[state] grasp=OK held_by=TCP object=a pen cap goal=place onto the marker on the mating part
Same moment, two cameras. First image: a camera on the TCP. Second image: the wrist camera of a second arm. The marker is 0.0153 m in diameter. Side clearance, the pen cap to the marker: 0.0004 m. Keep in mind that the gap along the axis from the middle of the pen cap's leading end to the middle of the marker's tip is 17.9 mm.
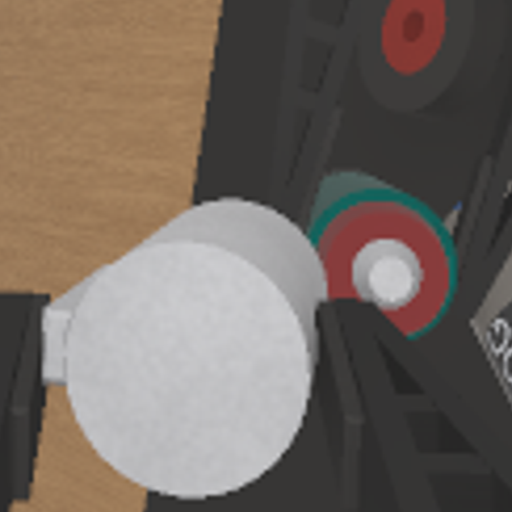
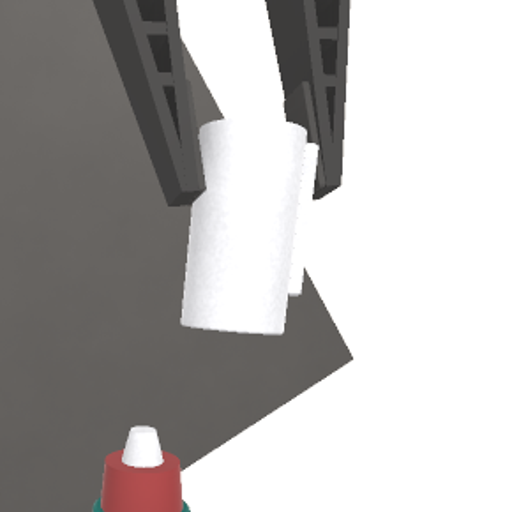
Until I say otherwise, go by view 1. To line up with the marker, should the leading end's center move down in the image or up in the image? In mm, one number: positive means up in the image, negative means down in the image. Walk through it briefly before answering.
Leading end at (233, 295), marker at (391, 279)
Gap along the axis ≈ 17.9 mm
Pushed straight on, it lands at (236, 277)
Its miss has a component of 0.4 px up in the image
Scale that way ≈ 9.47 px/mm
Offset = 0.4 / 9.47 = 0.0 mm
So: 0.0
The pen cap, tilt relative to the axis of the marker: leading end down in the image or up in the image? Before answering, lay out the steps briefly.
Leading end at (233, 295)
30 mm back along its center line: (193, 355)
If it were straight, that would be at (225, 339)
The difference has a component of 16.6 px down in the image
At about 13.34 px/mm, that's 16.6 / 13.34 = 1.2 mm
Its rear end leans asin(1.2 / 30) = 2° that way, so its leading end points up in the image
So: Up
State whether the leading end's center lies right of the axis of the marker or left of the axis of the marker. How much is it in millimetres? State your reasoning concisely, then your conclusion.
Leading end at (233, 295), marker at (391, 279)
Gap along the axis ≈ 17.9 mm
Pushed straight on, it lands at (236, 277)
Its miss has a component of 154.8 px left
Scale that way ≈ 9.28 px/mm
Offset = 154.8 / 9.28 = 16.7 mm
So: 16.7 mm left
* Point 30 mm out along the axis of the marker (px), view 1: (420, 314)
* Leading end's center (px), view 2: (231, 329)
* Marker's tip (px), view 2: (143, 429)
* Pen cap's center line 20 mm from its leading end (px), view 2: (243, 218)
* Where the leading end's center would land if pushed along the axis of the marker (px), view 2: (226, 423)
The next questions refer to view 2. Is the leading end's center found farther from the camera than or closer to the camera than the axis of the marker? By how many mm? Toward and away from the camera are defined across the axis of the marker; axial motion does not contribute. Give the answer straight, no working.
6.8 mm farther
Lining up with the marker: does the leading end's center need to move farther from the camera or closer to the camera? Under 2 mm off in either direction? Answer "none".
Closer
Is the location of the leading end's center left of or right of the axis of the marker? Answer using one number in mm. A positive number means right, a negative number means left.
15.2
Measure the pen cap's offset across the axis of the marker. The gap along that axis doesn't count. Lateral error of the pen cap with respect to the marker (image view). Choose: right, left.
Right
